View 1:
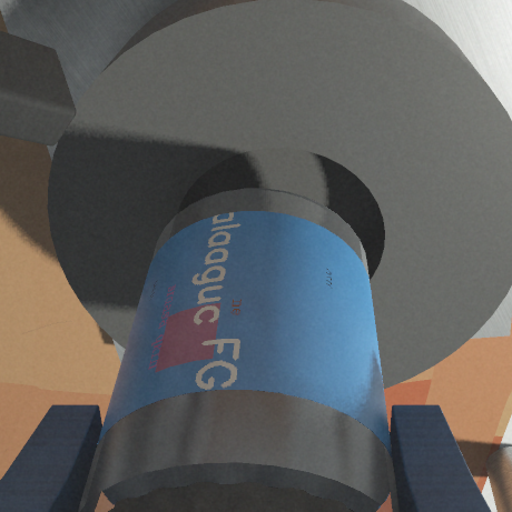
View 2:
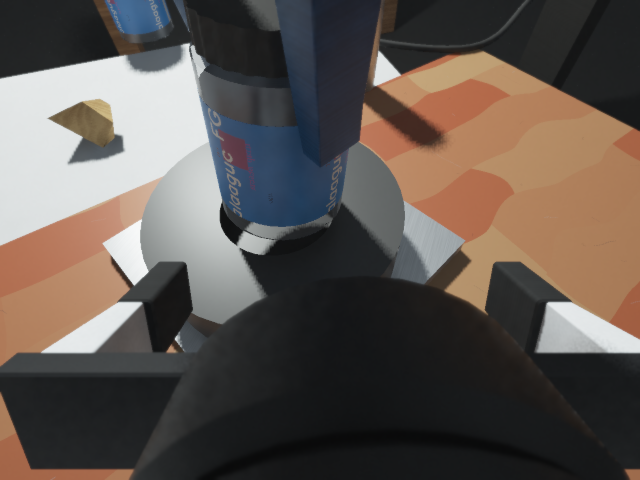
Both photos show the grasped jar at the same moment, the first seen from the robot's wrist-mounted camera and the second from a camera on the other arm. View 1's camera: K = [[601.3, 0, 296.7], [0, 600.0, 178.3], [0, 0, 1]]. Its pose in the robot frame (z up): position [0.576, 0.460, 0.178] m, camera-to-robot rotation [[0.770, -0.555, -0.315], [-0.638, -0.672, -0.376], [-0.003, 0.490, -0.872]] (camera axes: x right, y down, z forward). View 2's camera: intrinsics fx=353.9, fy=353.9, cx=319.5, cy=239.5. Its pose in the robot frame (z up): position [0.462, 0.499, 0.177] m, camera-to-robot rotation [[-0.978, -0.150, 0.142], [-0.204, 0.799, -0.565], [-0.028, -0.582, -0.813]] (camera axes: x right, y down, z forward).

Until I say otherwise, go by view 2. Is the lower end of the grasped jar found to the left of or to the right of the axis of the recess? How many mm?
Right, 3.6 mm
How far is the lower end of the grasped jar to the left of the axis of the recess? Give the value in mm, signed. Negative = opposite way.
-3.6
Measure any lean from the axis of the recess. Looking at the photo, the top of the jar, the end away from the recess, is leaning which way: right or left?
right
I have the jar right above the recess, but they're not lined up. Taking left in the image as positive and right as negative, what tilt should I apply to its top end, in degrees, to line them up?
5°
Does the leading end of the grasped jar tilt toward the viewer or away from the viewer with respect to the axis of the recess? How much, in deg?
Toward, 3 deg
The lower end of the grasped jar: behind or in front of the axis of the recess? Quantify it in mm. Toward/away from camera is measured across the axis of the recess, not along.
In front, 3.4 mm
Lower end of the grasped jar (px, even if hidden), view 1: [261, 268]
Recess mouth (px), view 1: [279, 241]
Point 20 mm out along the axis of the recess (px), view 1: [277, 288]
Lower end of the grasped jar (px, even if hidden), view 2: [282, 197]
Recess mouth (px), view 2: [277, 207]
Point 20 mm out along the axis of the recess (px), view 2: [271, 178]
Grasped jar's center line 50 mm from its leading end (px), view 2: [279, 98]
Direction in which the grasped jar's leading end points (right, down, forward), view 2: [-0.05, 0.63, 0.77]
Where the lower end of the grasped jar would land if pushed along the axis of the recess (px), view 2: [285, 211]
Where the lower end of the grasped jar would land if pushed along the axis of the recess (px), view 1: [263, 246]
